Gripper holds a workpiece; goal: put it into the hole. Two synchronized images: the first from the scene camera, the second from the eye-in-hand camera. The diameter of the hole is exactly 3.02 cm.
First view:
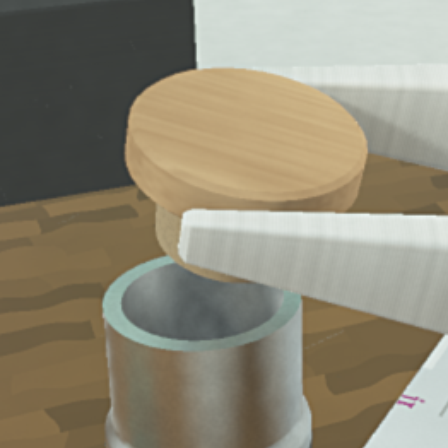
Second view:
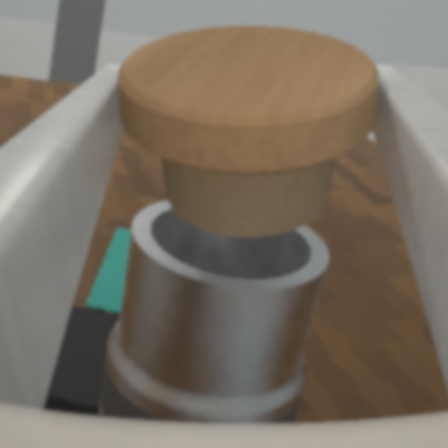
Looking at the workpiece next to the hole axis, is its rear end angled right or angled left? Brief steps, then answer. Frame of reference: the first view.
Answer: Bottom at x=231, y=234
20 mm back along its center line: x=247, y=143
If it were straight, that would be at x=228, y=133
The difference has a component of 18.5 px right
At about 5.72 px/mm, that's 18.5 / 5.72 = 3.2 mm
Its rear end leans asin(3.2 / 20) = 9° that way, so its bottom points left
So: right
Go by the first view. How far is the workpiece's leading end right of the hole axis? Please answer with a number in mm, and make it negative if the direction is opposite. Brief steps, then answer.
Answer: Bottom at x=231, y=234, hole at x=202, y=297
Gap along the axis ≈ 12.5 mm
Pushed straight in, it lands at x=234, y=293
Its miss has a component of 31.4 px right
Scale that way ≈ 5.37 px/mm
Offset = 31.4 / 5.37 = 5.8 mm
So: 5.8
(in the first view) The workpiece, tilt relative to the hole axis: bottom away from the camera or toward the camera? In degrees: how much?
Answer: 10° away
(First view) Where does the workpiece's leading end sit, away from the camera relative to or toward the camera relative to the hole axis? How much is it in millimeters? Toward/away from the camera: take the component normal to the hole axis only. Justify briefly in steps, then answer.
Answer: The first view: bottom at x=231, y=234, hole at x=202, y=297
The second view: bottom at x=248, y=190, hole at x=231, y=238
Let g be the gap along the axis, d the offset away from the first view's camera, and s the offset to the right in the first view
s ≈ 5.8 mm
In the first view it looks 11.1 mm out along the axis: 0.87 g + 0.5 d - 0.01 s = 11.1
In the second view it looks 1.3 mm across the axis (right is positive): 0.99 d + 0.11 s = 1.3
Solving: g = 12.4 mm, d = 0.7 mm
So: 0.7 mm away
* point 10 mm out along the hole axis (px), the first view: x=200, y=249
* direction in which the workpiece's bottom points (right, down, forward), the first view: [-0.17, 0.83, 0.53]
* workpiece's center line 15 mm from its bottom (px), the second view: x=248, y=112
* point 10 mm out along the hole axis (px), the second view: x=240, y=190
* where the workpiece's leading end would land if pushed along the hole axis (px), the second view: x=235, y=253
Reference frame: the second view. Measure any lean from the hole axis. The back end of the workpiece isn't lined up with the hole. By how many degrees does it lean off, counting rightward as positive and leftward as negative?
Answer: -9°
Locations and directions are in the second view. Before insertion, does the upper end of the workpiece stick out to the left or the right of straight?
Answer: left
